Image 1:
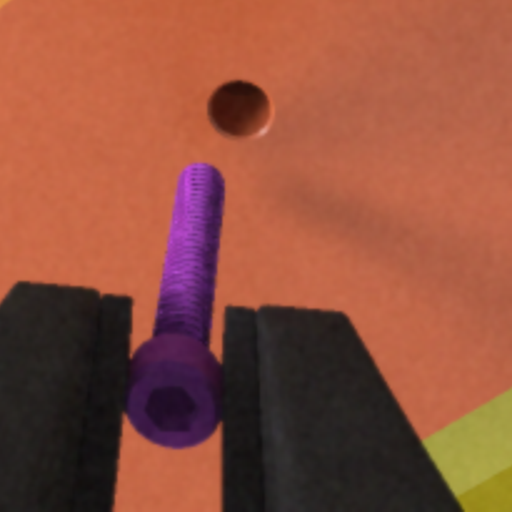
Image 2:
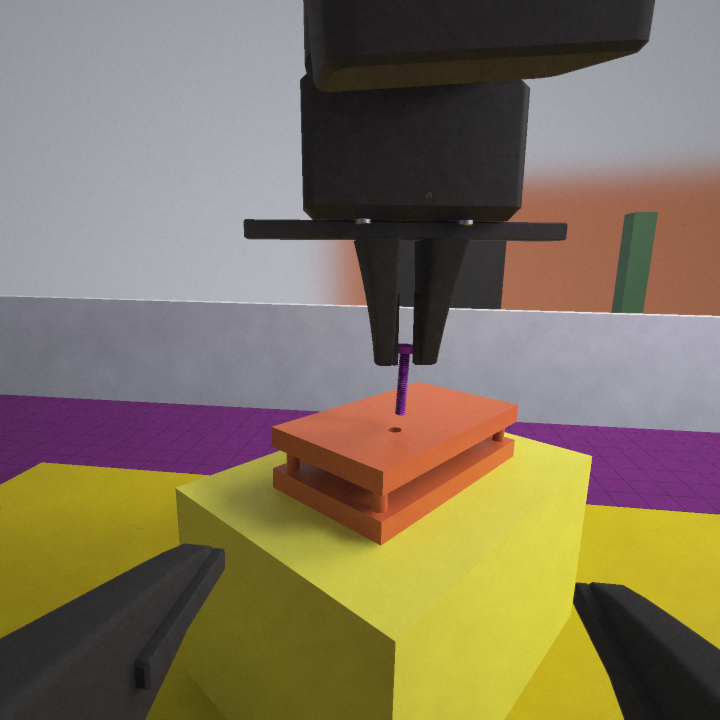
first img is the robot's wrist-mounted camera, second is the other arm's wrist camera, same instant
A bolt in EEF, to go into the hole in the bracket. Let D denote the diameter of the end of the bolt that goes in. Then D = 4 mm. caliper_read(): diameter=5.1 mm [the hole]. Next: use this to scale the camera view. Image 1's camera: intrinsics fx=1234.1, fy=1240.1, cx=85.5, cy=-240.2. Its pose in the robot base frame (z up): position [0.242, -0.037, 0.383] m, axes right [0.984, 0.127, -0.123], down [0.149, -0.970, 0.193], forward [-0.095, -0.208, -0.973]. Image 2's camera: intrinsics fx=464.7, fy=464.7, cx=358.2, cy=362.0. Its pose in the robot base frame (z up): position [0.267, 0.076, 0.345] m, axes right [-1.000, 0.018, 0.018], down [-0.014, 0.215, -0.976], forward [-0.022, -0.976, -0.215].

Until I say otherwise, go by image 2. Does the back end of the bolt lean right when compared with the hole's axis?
yes
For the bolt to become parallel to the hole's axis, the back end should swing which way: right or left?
left
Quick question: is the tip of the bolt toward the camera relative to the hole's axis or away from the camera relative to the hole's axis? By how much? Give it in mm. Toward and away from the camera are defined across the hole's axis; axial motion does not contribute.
5.0 mm away
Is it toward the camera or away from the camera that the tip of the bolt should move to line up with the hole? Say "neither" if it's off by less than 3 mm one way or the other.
toward
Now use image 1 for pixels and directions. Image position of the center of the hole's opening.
x=240, y=110
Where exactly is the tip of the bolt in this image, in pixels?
x=201, y=183
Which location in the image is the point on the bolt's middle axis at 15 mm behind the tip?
x=187, y=294
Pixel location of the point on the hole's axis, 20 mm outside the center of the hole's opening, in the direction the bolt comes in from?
x=240, y=245
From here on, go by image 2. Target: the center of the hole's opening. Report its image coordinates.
x=394, y=429
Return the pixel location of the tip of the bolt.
x=400, y=413
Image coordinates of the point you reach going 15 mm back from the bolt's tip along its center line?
x=403, y=375
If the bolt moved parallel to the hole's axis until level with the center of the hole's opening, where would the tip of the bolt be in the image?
x=399, y=425
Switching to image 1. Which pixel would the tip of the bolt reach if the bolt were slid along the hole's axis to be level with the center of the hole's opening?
x=203, y=155
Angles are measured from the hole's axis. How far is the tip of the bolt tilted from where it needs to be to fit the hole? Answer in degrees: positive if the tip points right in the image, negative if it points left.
+2°
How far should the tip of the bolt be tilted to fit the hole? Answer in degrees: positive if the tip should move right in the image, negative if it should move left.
-2°
